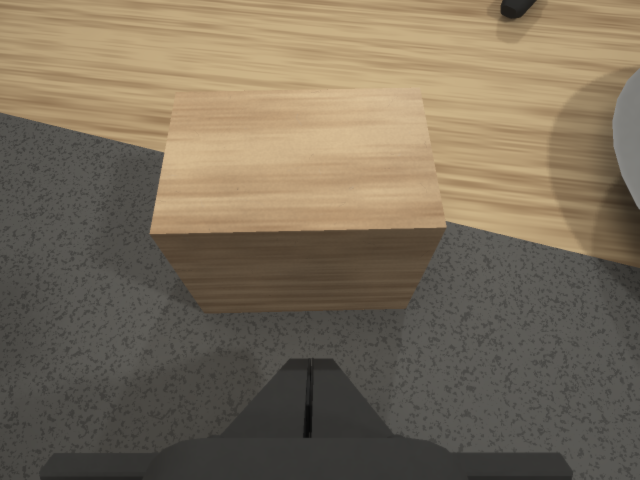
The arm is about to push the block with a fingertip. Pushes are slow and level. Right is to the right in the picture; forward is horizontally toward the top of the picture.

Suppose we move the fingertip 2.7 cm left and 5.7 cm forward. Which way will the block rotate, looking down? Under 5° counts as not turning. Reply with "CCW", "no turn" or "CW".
CW

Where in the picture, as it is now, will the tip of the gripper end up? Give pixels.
(239, 215)

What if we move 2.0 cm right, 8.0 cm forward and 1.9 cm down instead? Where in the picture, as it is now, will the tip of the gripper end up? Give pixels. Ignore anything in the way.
(360, 194)

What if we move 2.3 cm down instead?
(312, 387)
